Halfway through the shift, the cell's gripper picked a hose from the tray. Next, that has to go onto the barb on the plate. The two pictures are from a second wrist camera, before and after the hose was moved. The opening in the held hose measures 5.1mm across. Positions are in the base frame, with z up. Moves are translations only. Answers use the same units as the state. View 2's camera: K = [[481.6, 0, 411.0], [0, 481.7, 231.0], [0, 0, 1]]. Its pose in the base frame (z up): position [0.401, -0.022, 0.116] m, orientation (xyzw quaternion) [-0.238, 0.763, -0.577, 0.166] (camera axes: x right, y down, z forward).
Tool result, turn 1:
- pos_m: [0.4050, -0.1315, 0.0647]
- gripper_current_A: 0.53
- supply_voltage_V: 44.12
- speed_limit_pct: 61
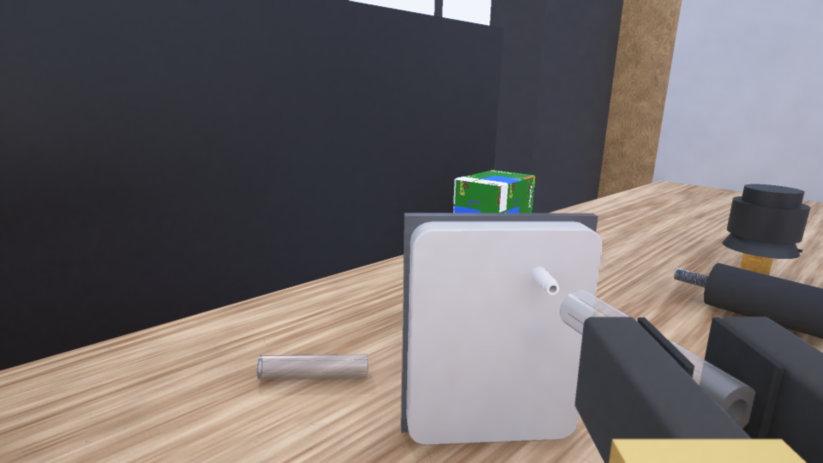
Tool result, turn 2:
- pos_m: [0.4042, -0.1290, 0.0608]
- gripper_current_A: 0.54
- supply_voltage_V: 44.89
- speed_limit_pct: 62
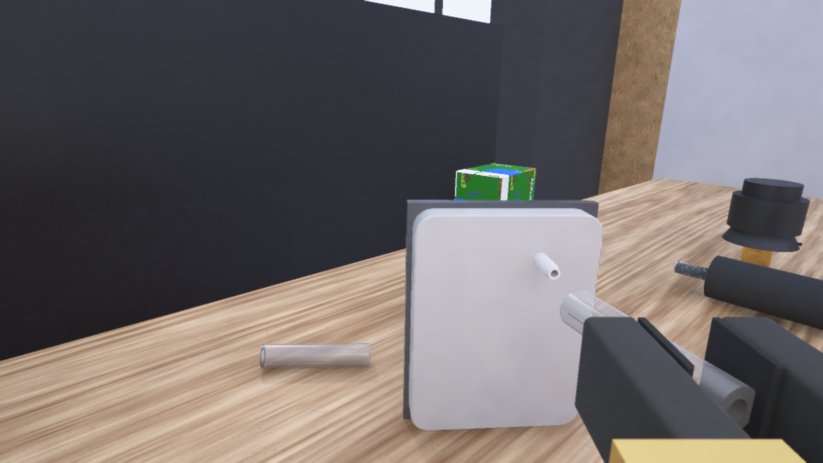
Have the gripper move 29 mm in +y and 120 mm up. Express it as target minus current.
[0.0000, 0.0290, 0.1200]

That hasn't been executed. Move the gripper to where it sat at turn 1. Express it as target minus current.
[0.0008, -0.0025, 0.0039]
